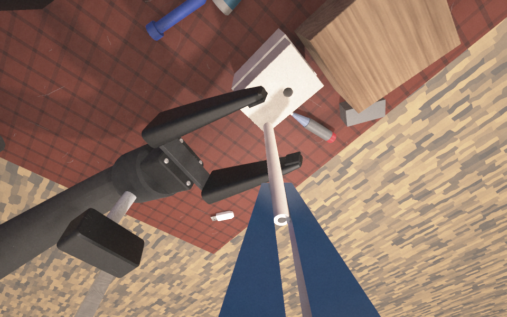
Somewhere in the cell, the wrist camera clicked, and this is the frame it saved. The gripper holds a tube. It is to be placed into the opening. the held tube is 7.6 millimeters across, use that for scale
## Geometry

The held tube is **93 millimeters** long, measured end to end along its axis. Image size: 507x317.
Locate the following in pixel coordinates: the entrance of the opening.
[288, 92]
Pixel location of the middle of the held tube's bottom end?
[268, 126]
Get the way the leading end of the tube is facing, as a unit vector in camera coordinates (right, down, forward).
[-0.01, -0.56, 0.83]
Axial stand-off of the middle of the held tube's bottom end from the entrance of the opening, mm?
Can't tell exactly from this far: roughly 43 to 67 mm. A closer look would help.
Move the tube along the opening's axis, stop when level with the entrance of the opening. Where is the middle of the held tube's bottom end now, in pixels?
[264, 100]
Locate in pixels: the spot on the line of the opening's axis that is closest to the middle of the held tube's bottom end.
[298, 117]
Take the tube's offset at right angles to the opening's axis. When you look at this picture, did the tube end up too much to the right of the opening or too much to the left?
left
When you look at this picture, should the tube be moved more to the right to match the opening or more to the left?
right
